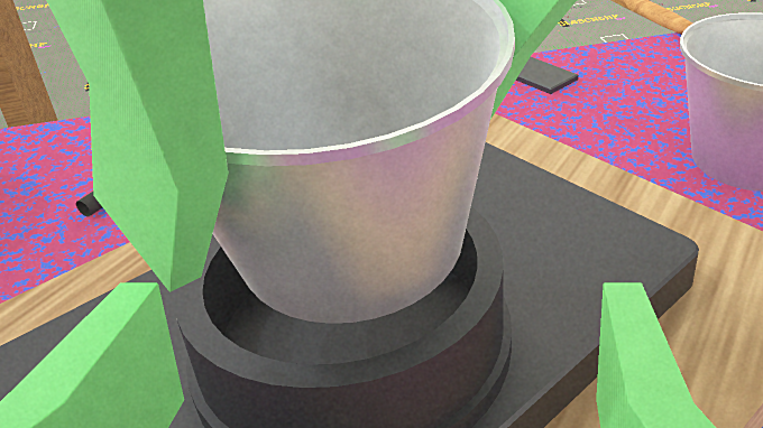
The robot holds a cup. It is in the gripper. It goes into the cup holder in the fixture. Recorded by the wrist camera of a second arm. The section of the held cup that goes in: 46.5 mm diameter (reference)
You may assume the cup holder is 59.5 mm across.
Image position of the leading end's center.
(353, 238)
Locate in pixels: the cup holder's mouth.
(343, 264)
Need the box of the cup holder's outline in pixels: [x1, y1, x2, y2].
[203, 189, 476, 364]
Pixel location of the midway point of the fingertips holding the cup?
(314, 165)
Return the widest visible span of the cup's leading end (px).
225
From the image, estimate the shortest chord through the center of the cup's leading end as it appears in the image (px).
148
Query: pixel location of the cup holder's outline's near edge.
(356, 360)
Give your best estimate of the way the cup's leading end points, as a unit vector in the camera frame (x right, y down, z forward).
[0.00, 0.76, 0.65]
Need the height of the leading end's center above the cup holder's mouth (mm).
9.5
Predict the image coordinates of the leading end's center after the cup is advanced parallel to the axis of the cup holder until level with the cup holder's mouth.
(358, 273)
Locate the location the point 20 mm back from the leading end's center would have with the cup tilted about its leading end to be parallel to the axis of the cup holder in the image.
(342, 158)
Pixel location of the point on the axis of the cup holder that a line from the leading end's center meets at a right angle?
(338, 230)
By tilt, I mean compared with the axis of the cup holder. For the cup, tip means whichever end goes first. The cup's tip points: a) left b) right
b
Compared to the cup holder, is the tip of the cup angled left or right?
Right.
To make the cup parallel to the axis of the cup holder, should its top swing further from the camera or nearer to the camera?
Further
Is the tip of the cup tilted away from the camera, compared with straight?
Yes
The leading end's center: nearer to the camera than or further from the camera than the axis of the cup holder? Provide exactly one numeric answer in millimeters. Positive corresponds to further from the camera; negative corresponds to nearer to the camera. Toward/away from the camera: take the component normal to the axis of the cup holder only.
-3.8
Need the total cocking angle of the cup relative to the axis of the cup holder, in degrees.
6
